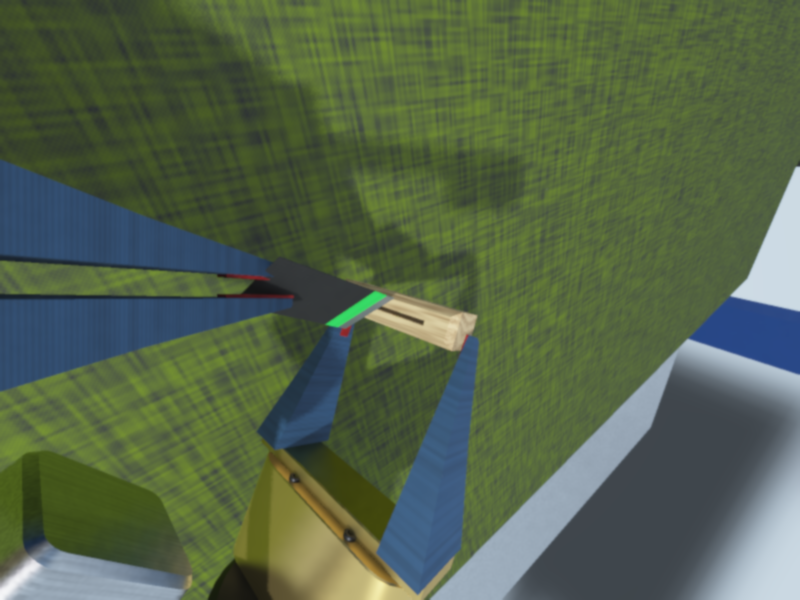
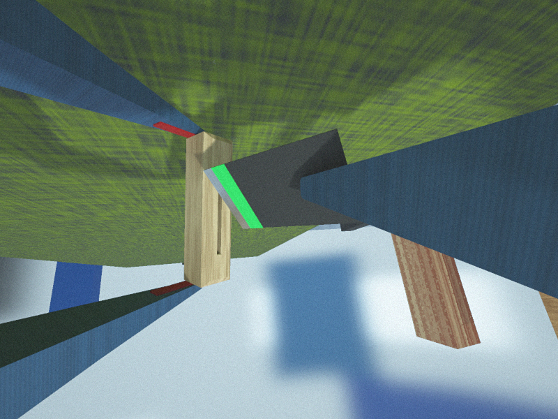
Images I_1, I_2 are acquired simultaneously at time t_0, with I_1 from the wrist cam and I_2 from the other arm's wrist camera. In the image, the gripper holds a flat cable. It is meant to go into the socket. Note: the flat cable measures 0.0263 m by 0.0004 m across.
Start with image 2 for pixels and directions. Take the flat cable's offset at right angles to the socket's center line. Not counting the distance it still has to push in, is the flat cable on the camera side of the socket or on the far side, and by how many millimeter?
On the camera side, 3 mm.
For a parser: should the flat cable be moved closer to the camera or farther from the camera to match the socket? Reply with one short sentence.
It should be moved farther from the camera.
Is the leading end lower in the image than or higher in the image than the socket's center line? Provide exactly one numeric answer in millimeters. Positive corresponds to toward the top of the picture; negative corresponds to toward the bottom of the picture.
6
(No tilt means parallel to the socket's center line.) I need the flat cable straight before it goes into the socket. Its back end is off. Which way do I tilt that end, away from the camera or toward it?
Toward the camera.
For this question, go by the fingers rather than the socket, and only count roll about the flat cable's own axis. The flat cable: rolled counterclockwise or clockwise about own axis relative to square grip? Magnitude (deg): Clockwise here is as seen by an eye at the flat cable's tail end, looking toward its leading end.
counterclockwise, 30.4 degrees
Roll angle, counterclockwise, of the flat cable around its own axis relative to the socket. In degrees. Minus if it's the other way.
41.0
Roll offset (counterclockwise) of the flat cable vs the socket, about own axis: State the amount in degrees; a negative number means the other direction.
41.0
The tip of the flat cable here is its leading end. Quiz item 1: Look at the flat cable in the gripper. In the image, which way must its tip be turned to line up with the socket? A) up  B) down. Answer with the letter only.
A
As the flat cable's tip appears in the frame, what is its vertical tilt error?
Tip tilted down
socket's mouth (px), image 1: (393, 312)
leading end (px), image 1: (368, 314)
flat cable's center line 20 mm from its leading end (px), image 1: (325, 302)
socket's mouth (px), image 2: (220, 218)
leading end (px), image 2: (225, 201)
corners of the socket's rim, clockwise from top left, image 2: (218, 183), (222, 183), (221, 253), (217, 254)
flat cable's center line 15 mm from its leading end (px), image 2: (257, 196)
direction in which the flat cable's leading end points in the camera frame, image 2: [-0.81, 0.08, 0.57]
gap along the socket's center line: 7 mm
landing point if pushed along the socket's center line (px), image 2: (214, 202)
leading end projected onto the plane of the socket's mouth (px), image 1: (379, 315)
